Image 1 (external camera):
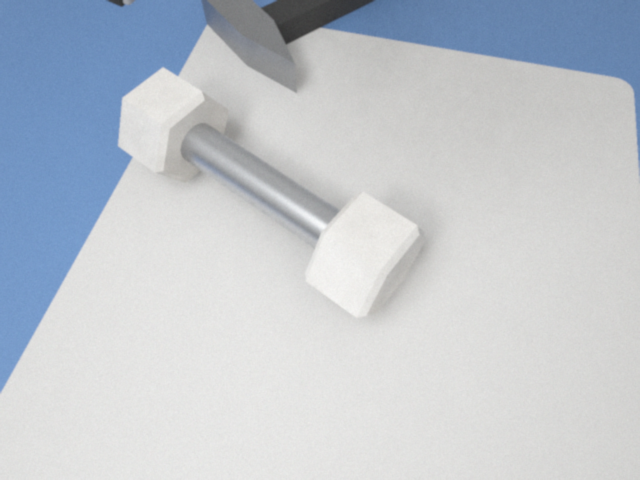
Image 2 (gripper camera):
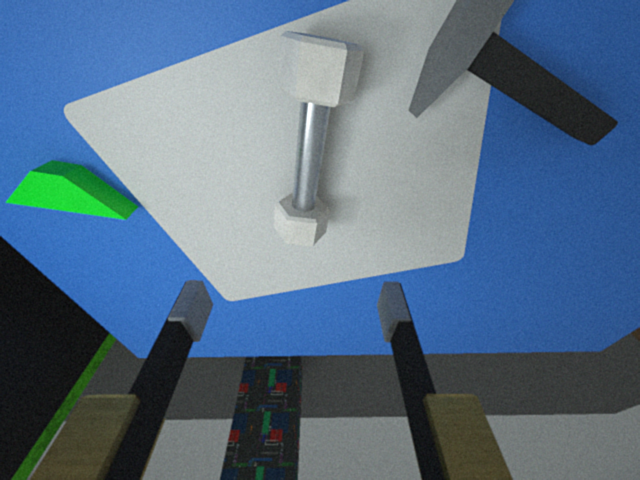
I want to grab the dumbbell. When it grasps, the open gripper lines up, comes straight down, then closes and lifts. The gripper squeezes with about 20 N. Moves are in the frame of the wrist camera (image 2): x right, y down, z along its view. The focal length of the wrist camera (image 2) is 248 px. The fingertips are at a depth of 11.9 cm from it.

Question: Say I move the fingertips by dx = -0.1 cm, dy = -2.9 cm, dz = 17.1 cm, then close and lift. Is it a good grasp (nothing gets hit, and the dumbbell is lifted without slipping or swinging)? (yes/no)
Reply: no

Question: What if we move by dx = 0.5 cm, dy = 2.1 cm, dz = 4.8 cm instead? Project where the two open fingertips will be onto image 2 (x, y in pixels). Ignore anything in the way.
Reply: (248, 308) and (370, 309)

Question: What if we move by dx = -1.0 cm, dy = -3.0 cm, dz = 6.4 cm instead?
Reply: (234, 233) and (345, 234)

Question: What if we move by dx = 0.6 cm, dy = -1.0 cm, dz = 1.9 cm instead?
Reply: (235, 267) and (382, 268)

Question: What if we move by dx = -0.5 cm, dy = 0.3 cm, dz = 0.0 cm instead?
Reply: (198, 298) and (369, 299)
